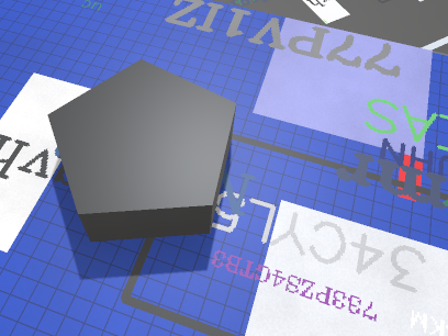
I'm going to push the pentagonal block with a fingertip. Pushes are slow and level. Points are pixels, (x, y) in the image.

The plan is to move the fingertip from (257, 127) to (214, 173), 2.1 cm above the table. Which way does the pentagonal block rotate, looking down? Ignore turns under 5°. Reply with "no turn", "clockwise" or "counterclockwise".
clockwise
